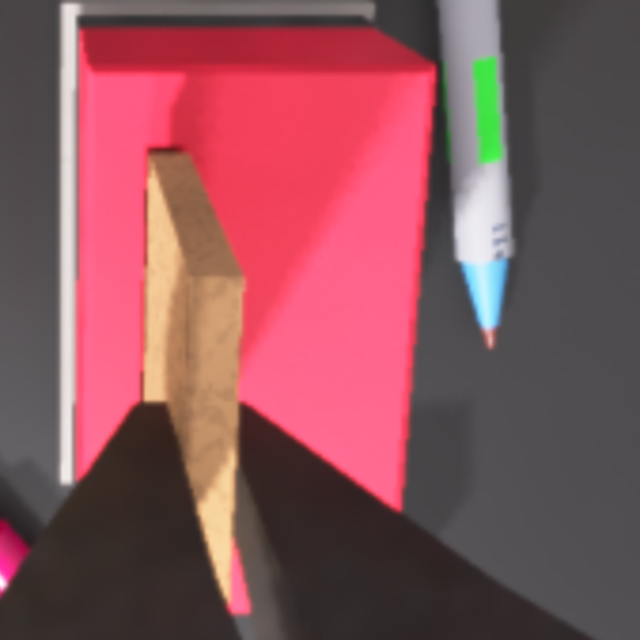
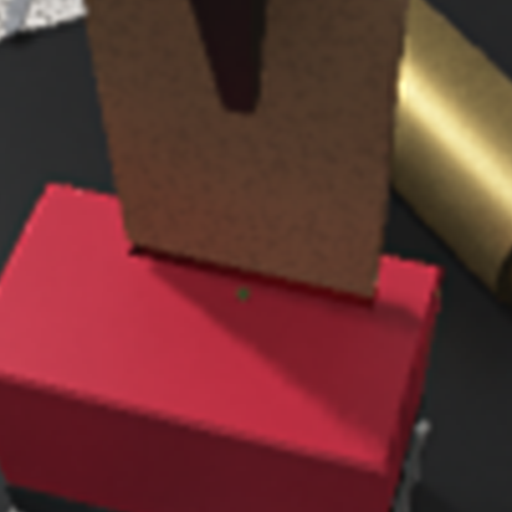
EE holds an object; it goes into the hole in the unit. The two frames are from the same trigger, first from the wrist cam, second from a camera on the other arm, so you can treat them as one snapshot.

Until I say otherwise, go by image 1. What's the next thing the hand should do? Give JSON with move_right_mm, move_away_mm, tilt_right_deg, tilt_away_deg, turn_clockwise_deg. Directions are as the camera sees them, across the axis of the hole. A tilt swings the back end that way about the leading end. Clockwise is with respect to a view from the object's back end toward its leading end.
{"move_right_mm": 0.0, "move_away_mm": -0.1, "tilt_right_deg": 0, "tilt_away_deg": 0, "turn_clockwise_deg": 0}
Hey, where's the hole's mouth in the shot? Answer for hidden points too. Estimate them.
(162, 318)
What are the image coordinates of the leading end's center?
(164, 326)
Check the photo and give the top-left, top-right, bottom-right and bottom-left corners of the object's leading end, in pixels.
(149, 153), (189, 153), (179, 487), (141, 487)
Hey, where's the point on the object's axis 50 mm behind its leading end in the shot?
(202, 481)
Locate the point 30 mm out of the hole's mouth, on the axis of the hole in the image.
(181, 399)
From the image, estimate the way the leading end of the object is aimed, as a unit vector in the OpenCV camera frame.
[0.00, -0.34, 0.94]
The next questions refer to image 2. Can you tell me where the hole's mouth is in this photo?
(252, 270)
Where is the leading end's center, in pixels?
(251, 258)
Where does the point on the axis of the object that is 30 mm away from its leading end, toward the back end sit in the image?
(245, 118)
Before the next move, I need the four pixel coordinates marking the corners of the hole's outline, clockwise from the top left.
(137, 232), (380, 286), (372, 309), (127, 254)
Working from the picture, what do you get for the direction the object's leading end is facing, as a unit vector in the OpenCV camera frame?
[0.01, 0.47, 0.88]
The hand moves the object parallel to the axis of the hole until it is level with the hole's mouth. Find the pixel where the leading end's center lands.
(252, 270)
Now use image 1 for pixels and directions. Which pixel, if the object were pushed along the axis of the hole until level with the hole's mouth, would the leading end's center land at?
(163, 319)
